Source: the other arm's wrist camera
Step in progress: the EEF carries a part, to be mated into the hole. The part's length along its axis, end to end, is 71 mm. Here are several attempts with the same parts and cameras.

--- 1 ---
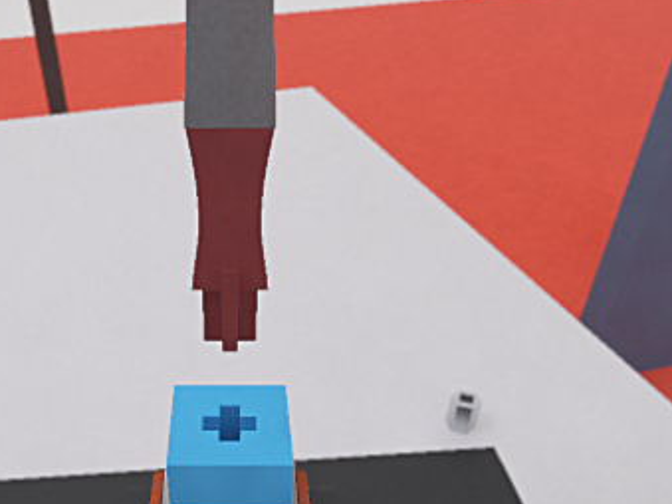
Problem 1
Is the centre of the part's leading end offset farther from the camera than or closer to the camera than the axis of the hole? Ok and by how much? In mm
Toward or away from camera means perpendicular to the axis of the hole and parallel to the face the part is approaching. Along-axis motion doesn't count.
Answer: 0.0 mm

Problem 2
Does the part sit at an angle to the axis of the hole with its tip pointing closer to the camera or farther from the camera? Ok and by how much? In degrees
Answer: 0 degrees

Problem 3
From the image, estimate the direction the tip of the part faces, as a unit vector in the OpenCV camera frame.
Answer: [0.00, 0.76, 0.65]

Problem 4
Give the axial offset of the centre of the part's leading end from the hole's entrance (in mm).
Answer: 15.6

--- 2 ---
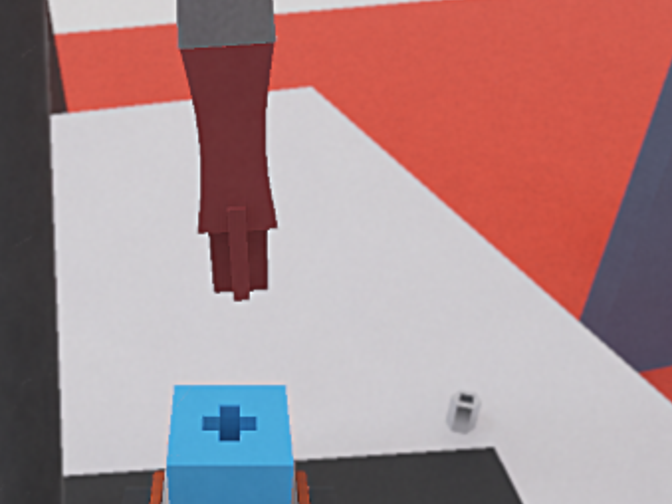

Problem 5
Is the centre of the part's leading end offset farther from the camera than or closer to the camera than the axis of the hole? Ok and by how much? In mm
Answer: 0.1 mm farther

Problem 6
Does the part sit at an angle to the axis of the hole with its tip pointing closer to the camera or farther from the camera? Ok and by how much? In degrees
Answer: 3 degrees closer

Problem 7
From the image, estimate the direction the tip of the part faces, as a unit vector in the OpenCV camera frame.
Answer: [0.06, 0.79, 0.61]

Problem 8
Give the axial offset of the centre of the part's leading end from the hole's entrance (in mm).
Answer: 23.3

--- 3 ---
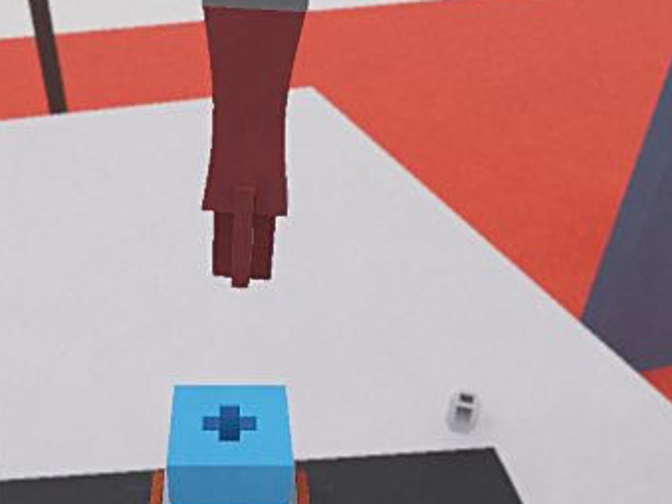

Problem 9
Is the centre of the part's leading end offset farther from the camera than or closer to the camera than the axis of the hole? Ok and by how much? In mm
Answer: 3.6 mm closer

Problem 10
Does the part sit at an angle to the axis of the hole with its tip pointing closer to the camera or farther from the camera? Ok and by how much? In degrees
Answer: 1 degree closer

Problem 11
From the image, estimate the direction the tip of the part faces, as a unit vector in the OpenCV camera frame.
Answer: [-0.03, 0.77, 0.63]

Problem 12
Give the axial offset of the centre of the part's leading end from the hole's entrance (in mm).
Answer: 27.5

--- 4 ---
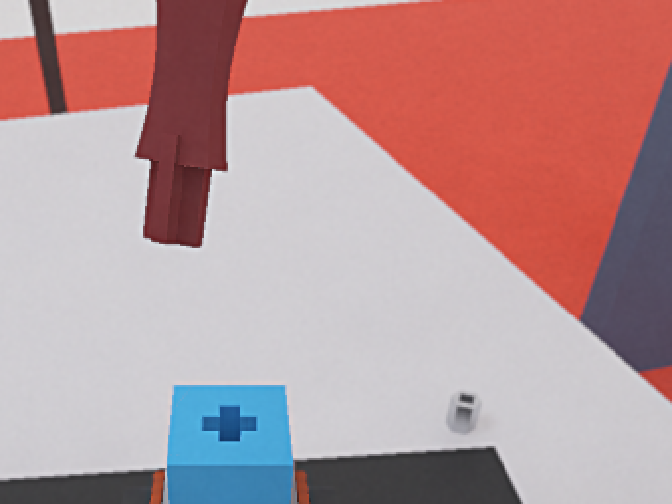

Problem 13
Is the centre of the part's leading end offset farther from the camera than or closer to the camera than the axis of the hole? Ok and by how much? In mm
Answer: 1.6 mm closer

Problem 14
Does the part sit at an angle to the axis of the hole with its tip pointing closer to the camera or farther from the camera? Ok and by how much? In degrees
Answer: 22 degrees closer

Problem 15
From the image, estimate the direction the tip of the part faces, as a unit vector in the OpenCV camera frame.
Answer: [-0.14, 0.94, 0.30]

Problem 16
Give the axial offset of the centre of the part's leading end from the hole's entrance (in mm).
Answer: 30.8
